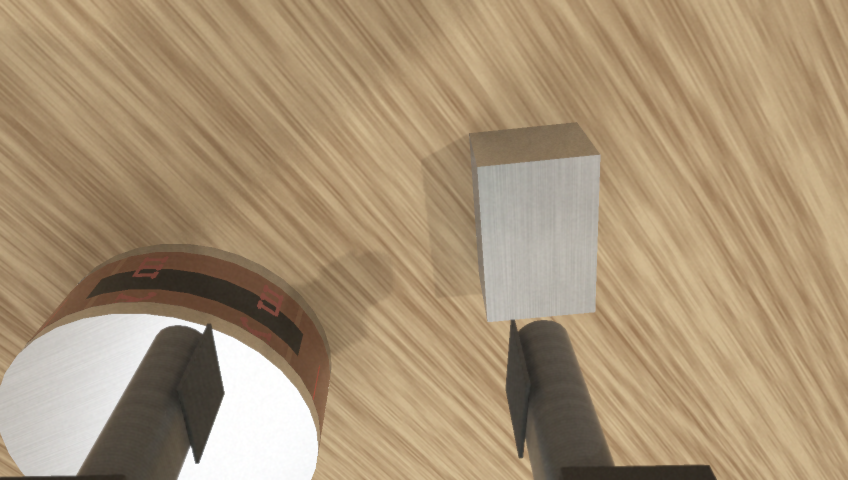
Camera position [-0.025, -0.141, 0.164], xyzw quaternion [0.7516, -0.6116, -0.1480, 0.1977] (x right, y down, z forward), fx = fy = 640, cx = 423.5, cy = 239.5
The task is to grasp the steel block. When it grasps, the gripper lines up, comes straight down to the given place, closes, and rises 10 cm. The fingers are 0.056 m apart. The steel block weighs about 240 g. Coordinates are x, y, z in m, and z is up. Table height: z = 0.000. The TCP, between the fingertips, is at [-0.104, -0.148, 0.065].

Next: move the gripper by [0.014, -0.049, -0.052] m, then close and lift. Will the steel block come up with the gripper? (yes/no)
yes

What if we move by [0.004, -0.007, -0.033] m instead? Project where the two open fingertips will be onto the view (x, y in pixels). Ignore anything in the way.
[287, 261] and [523, 258]

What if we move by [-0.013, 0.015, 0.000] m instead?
[138, 399] and [417, 395]

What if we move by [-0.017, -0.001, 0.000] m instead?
[219, 423] and [491, 418]
